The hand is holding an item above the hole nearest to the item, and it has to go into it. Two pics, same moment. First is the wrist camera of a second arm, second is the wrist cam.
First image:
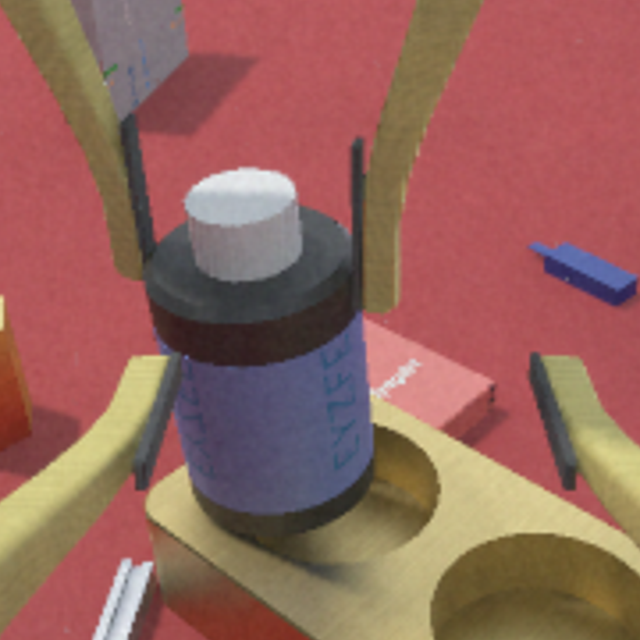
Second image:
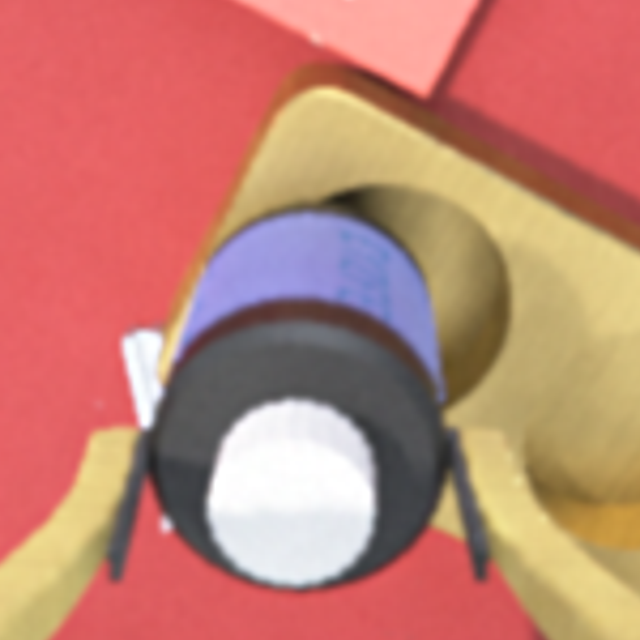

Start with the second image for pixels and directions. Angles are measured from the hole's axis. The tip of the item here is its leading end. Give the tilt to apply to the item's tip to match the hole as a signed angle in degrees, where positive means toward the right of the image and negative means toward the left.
-3°

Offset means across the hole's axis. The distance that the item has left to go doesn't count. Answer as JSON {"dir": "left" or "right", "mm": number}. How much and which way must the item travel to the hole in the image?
{"dir": "right", "mm": 12.2}
